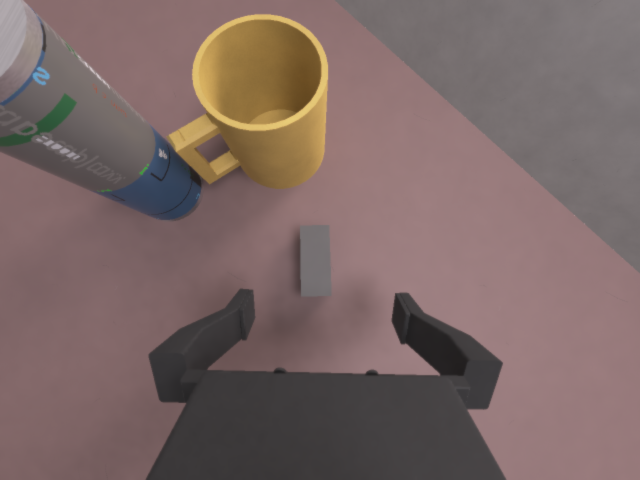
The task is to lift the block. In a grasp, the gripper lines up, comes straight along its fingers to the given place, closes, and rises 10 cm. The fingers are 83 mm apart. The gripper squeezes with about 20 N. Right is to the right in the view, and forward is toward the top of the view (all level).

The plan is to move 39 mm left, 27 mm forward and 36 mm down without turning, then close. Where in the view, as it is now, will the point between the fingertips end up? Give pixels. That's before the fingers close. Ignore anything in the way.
(270, 265)

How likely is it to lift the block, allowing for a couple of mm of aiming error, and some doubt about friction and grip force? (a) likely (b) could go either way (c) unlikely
c

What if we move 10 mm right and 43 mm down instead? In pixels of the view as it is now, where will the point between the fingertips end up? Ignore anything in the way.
(335, 301)

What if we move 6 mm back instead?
(323, 315)
